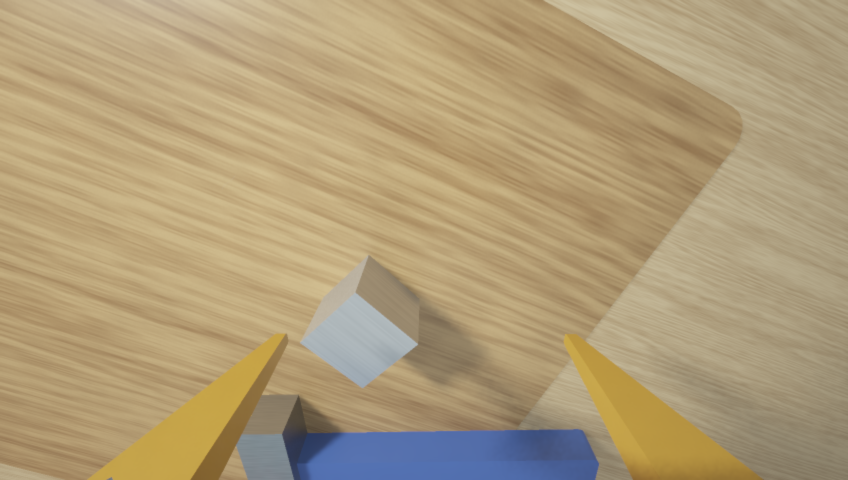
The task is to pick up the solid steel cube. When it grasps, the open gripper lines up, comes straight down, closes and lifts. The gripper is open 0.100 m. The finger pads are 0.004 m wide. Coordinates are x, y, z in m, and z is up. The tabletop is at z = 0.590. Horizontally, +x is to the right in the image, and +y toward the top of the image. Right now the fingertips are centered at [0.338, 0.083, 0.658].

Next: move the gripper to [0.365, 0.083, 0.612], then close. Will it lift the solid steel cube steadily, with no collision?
No

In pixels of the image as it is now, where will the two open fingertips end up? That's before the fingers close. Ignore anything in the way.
[378, 275] and [585, 276]
